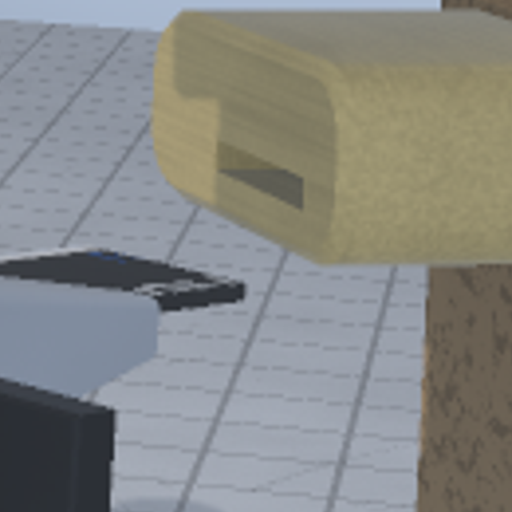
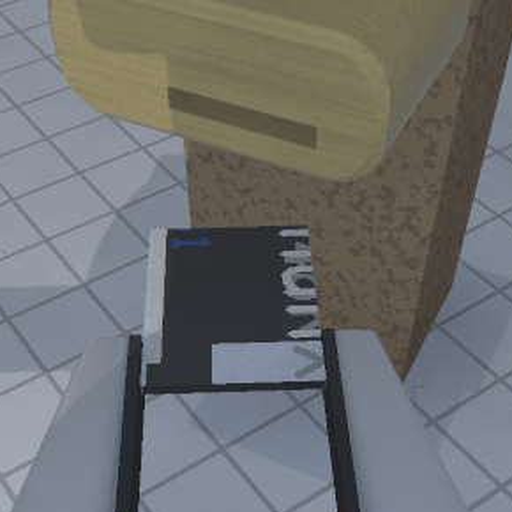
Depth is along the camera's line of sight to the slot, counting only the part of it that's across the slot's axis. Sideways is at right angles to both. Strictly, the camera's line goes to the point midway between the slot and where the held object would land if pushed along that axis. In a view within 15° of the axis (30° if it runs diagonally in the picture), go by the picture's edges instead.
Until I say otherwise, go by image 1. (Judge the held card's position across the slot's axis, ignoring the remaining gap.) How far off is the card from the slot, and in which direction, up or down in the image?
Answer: 11.5 mm down

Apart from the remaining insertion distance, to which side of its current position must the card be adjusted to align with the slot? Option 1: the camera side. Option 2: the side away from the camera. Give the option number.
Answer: 2

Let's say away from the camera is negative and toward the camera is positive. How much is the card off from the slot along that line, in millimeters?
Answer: +2.3 mm

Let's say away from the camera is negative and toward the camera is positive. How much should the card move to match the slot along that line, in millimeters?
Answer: -2.3 mm

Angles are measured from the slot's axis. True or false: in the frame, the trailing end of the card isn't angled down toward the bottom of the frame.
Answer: False

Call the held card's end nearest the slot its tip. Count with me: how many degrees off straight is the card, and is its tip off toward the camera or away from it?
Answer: 29 degrees, away from the camera.

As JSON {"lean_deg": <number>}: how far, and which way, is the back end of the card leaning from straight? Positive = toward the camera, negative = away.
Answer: {"lean_deg": 29}

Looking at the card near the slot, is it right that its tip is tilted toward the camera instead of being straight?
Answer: No
